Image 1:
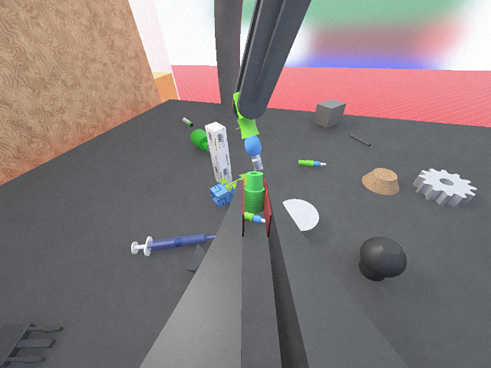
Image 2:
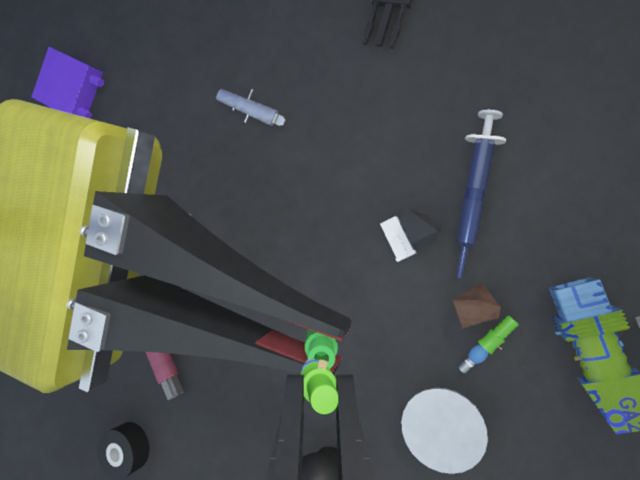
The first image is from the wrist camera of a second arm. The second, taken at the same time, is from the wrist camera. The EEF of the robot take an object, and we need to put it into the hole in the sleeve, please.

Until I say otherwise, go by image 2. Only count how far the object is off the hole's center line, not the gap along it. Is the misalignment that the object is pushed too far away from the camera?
Yes
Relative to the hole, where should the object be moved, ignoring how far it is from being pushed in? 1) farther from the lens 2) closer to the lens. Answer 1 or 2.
2
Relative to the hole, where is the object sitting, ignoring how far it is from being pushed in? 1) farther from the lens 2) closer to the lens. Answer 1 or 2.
1
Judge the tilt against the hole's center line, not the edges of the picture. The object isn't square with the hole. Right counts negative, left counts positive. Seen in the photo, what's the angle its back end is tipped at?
-6°
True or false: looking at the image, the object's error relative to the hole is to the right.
False
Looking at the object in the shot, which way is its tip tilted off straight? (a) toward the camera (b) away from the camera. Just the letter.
b
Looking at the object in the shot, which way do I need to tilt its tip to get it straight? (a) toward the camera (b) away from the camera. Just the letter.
a
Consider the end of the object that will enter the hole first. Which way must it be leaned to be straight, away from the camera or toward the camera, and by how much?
Toward the camera, 15°
